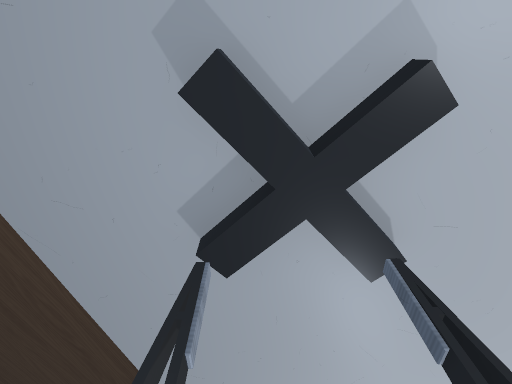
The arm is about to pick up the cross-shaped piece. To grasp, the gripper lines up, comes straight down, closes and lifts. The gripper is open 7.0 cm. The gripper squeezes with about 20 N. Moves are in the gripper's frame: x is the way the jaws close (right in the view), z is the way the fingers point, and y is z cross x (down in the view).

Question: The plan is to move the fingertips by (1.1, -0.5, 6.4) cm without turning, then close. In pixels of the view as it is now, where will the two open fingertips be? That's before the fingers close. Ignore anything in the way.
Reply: (243, 186) and (359, 184)

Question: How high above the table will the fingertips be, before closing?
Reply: 0.6 cm

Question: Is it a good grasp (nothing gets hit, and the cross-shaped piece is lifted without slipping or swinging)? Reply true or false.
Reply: true

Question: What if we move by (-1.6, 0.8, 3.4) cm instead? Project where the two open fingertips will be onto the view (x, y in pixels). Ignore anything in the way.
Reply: (190, 235) and (322, 233)

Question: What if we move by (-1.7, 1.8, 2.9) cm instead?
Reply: (188, 256) and (321, 253)

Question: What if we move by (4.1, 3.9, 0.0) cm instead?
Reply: (305, 330) and (455, 327)

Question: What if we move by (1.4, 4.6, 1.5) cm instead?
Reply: (248, 313) and (380, 311)
